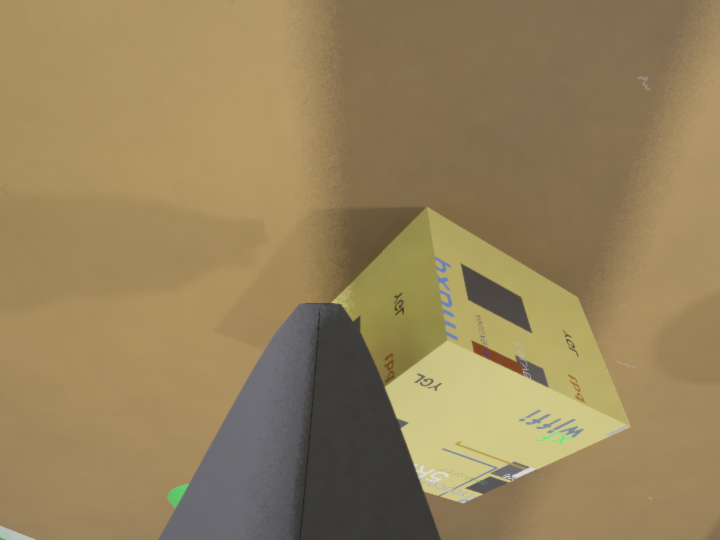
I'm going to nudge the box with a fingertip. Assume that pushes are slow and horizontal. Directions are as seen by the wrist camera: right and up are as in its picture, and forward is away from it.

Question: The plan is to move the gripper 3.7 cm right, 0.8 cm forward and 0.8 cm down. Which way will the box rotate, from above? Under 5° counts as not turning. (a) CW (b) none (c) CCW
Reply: a

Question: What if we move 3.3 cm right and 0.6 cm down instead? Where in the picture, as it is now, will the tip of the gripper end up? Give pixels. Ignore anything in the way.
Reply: (442, 334)
